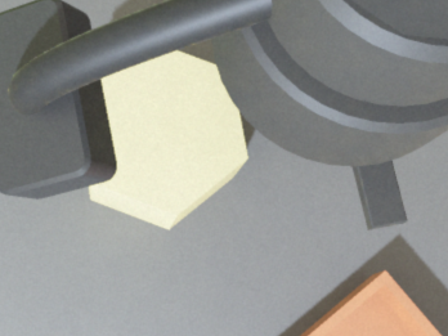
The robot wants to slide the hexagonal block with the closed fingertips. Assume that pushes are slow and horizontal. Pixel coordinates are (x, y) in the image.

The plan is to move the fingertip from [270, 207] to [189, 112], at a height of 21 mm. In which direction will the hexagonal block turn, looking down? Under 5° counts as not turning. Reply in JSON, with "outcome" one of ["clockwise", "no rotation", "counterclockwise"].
{"outcome": "counterclockwise"}
